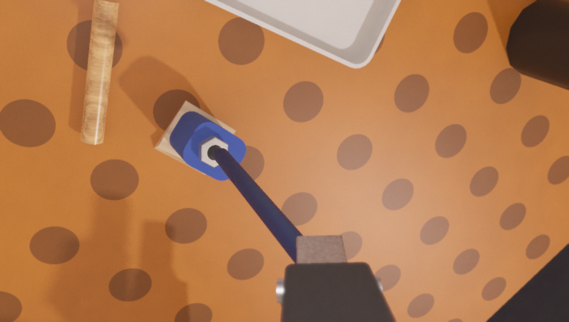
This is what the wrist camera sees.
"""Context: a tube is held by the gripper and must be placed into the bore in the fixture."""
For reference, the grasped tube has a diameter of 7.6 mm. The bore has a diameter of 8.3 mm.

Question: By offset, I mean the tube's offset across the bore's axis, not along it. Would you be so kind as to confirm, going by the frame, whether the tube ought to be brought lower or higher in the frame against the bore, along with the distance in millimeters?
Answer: Lower, 2.6 mm

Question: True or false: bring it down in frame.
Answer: True

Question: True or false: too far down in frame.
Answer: False

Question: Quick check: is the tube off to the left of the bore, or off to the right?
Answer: It's off to the left.

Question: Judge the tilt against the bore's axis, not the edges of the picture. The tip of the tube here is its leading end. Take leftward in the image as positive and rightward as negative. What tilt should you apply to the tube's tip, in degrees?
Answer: 2°

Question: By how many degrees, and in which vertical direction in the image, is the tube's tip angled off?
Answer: 5° up

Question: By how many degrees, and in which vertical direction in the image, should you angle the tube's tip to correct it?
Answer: 5° down

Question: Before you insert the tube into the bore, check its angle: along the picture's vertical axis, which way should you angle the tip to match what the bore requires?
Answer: Down
